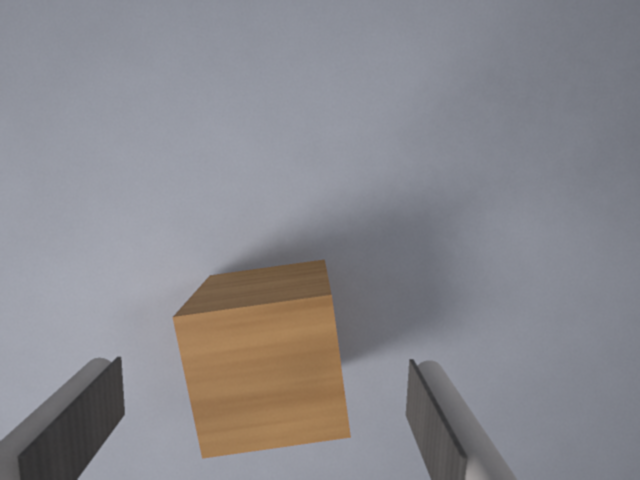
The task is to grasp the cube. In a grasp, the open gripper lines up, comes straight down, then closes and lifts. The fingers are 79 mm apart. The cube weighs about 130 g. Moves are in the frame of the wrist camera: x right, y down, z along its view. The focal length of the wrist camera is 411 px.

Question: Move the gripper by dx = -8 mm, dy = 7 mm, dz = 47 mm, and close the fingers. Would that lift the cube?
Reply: Yes.

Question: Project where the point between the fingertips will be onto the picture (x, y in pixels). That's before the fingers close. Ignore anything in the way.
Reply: [262, 361]

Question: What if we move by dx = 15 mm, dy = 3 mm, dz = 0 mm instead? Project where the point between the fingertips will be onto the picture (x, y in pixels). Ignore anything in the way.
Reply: [320, 395]

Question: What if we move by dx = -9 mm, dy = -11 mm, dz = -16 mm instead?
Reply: [223, 363]
